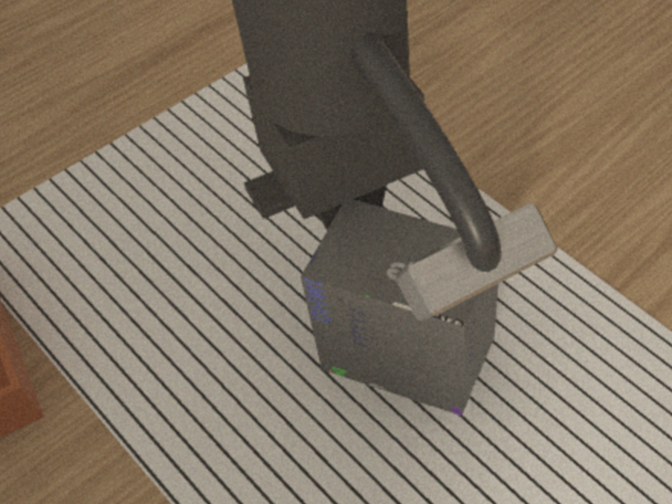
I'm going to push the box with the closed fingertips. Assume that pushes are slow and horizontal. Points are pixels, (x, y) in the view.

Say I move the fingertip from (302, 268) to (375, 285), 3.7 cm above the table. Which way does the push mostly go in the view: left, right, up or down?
right

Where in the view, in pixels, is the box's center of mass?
(405, 309)

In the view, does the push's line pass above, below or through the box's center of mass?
Above it

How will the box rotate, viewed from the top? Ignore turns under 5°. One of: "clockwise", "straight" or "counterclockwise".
clockwise
